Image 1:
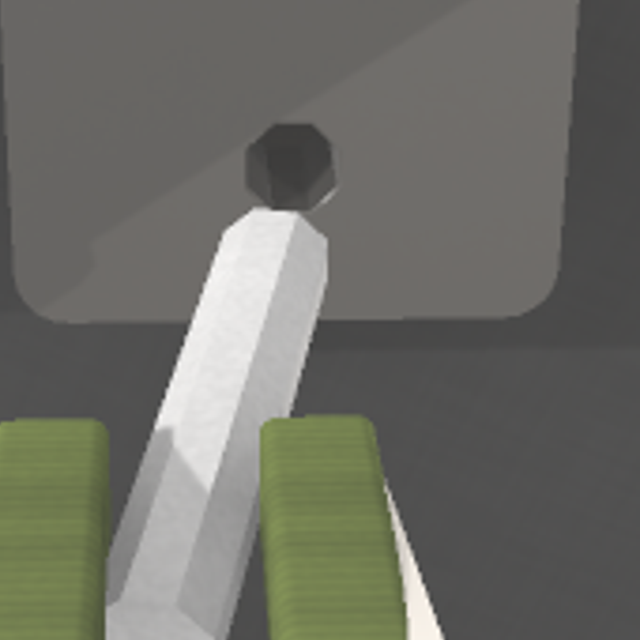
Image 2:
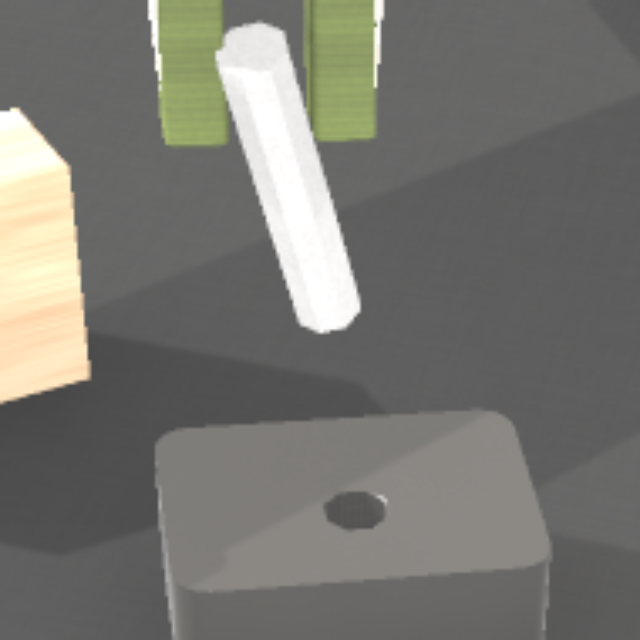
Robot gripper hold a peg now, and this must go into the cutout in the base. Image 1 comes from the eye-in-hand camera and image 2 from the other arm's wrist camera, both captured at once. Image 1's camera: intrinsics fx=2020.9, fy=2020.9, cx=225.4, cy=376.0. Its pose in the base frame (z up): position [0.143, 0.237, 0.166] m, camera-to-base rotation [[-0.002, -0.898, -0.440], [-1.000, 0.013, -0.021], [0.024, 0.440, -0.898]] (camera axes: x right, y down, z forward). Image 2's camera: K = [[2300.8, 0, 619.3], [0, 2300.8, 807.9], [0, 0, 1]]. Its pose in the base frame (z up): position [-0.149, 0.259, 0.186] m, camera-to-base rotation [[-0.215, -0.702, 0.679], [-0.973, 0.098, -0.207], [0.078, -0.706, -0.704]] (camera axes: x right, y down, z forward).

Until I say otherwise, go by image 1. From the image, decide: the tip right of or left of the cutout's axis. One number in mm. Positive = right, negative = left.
-2.2
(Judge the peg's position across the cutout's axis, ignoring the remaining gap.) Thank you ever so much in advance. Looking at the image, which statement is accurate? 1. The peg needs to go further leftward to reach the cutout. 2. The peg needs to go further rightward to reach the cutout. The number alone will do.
2
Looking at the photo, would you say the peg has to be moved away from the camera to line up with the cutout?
Yes
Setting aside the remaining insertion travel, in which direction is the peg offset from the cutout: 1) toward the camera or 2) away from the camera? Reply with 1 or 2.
1
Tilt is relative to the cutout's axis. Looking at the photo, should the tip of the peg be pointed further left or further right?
It should be pointed further left.
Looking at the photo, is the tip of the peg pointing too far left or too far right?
It's pointing too far right.
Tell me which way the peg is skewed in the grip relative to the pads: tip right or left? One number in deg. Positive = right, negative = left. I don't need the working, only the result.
+12.9
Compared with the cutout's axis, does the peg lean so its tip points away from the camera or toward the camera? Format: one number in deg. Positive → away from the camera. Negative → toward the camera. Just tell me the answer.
-10.9
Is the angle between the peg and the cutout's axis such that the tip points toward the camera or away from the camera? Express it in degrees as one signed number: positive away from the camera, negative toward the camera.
-10.9
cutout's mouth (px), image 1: (292, 169)
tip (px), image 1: (276, 254)
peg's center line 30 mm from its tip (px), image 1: (186, 537)
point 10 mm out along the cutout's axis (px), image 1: (299, 212)
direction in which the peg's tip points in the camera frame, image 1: [0.20, -0.62, 0.76]
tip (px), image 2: (328, 307)
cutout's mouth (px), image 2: (356, 509)
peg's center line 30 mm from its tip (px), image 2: (271, 117)
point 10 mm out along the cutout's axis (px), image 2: (355, 444)
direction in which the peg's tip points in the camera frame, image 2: [0.10, 0.50, 0.86]
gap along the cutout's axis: 27.6 mm
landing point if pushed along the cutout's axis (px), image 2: (330, 492)
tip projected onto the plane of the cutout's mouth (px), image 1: (261, 127)
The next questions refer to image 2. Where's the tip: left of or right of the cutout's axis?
left
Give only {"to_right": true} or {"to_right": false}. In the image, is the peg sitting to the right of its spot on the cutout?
{"to_right": false}
